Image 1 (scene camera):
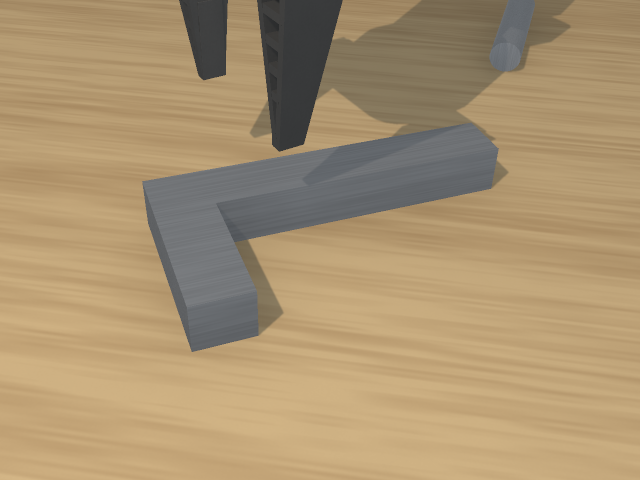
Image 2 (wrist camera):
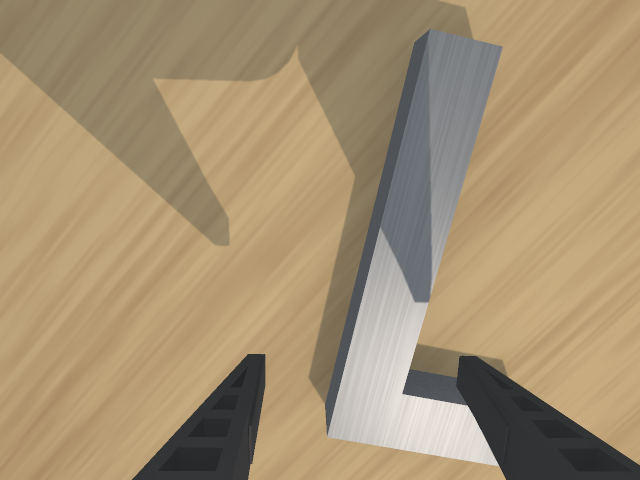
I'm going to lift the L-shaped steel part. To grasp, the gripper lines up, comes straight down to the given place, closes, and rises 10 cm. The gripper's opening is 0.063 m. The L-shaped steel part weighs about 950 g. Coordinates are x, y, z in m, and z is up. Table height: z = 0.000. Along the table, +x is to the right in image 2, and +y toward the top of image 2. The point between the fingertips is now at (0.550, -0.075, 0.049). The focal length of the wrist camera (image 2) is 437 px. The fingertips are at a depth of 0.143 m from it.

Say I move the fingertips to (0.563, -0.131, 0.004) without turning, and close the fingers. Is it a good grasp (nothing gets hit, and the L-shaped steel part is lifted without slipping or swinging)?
No
